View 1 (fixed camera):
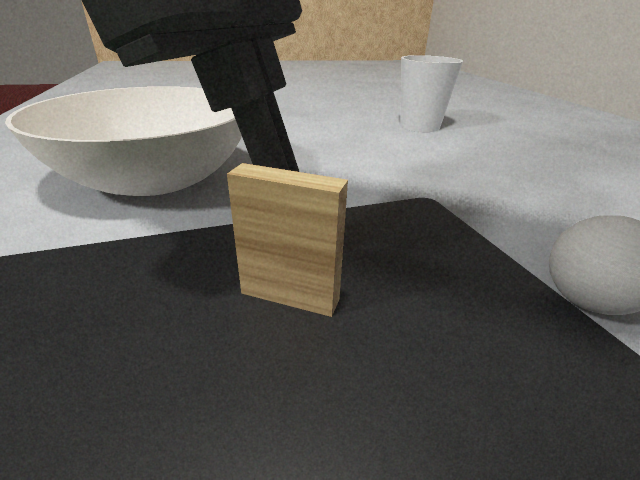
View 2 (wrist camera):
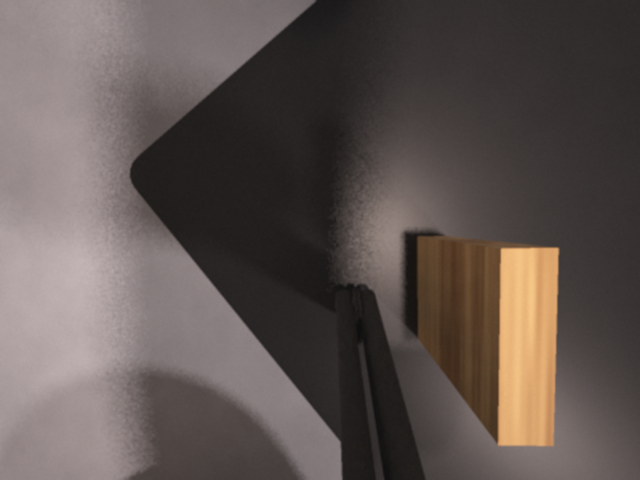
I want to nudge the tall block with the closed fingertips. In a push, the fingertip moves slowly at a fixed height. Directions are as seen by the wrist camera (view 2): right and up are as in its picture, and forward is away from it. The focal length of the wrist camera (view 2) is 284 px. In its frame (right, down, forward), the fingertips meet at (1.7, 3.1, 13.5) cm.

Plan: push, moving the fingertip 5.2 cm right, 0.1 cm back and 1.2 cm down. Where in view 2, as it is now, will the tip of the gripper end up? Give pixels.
(466, 331)

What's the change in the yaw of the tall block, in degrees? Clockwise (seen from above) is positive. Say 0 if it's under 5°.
-50
